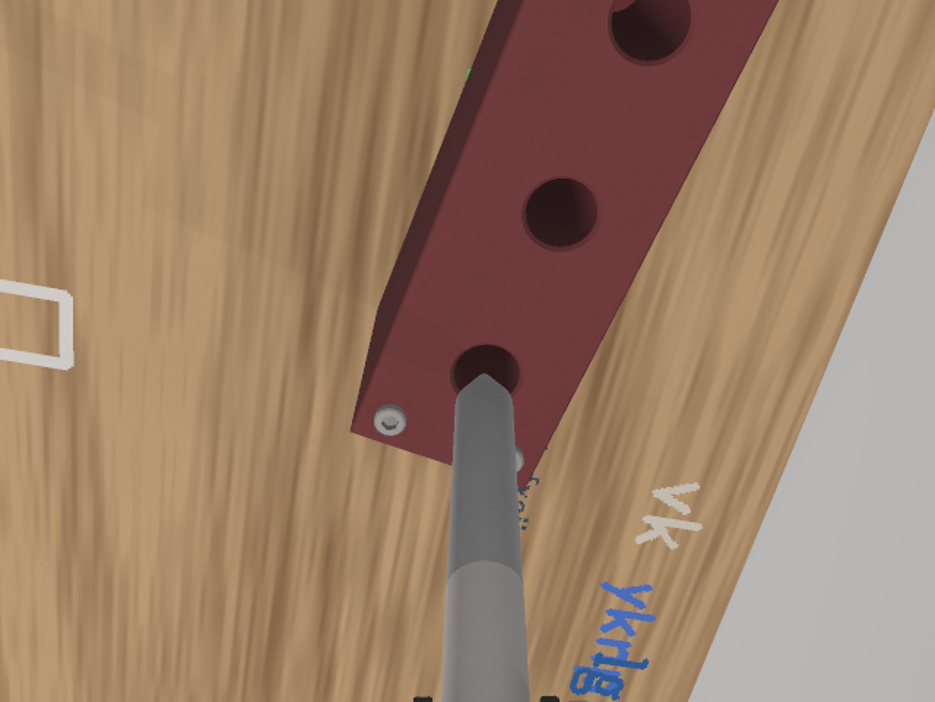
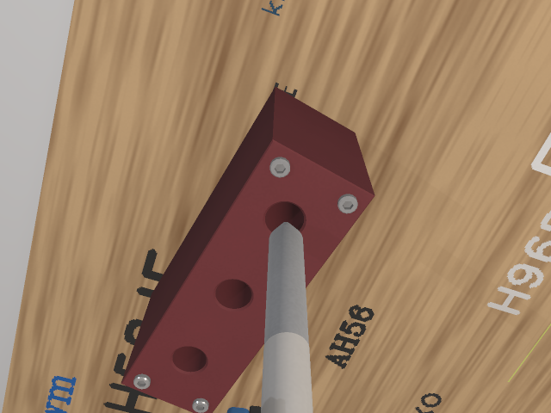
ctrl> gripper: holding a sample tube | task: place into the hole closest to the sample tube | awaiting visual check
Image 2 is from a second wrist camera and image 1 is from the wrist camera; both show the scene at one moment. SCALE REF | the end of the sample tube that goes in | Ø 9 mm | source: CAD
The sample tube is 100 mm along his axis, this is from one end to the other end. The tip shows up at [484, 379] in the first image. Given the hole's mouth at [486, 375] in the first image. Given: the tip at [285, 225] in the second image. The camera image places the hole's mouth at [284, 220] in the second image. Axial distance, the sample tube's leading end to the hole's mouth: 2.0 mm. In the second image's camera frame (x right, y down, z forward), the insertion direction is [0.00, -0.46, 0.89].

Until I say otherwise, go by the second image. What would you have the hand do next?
It's lined up and straight, so guide it straight in.
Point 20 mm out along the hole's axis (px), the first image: [487, 443]
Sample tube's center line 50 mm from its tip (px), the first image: [484, 593]
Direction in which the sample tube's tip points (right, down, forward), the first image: [0.00, -0.46, 0.89]
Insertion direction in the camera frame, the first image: [0.00, -0.46, 0.89]
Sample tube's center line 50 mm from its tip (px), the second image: [286, 351]
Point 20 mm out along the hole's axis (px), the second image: [284, 260]
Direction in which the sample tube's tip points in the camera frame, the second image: [0.00, -0.46, 0.89]
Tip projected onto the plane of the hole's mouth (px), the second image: [285, 221]
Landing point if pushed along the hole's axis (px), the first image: [484, 373]
